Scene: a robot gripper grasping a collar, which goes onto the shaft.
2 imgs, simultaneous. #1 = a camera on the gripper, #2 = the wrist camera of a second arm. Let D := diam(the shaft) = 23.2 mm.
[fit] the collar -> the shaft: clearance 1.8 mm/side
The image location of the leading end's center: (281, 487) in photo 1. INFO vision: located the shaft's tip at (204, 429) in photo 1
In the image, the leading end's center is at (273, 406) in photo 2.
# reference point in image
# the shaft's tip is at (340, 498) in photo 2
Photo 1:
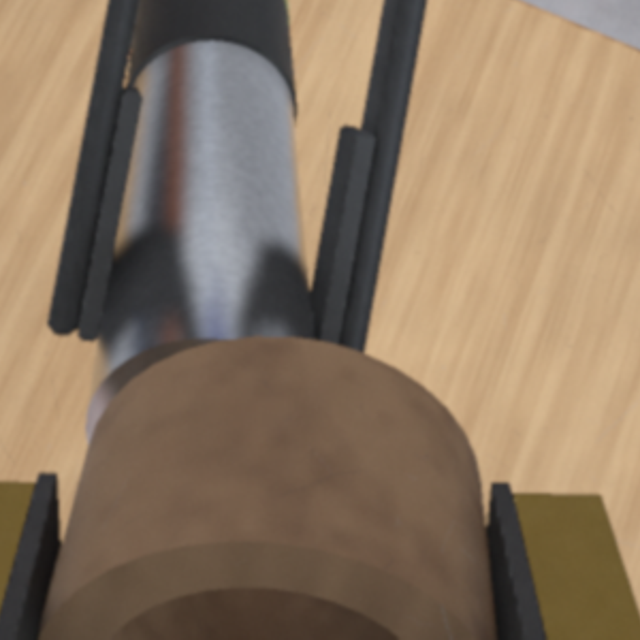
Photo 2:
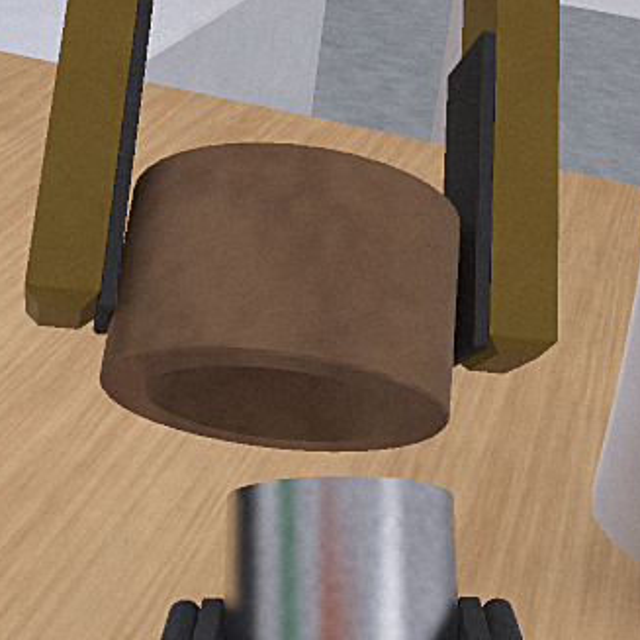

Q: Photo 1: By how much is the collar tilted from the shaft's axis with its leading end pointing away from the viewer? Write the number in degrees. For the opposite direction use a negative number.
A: 0

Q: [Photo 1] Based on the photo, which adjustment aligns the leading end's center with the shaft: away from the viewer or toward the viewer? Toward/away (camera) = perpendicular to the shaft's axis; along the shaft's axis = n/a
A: away

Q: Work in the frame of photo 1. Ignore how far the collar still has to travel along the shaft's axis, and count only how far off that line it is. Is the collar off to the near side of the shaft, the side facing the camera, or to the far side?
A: near

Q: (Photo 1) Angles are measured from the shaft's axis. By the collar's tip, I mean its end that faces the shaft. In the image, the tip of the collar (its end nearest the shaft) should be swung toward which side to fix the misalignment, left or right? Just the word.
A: left

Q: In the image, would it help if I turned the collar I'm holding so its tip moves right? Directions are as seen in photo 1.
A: No

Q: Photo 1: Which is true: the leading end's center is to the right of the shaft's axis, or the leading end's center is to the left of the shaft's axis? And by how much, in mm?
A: 7.3 mm right

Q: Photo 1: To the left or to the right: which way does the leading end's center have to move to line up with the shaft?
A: left
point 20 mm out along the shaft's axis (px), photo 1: (200, 608)
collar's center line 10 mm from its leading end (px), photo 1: (274, 581)
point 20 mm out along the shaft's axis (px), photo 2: (338, 308)
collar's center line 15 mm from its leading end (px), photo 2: (289, 269)
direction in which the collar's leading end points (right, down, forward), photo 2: [-0.10, 0.87, -0.48]
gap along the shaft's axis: 8.7 mm
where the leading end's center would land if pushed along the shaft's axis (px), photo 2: (272, 493)
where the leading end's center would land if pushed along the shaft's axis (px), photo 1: (278, 416)

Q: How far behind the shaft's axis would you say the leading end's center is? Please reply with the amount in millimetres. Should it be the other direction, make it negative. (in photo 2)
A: -2.8
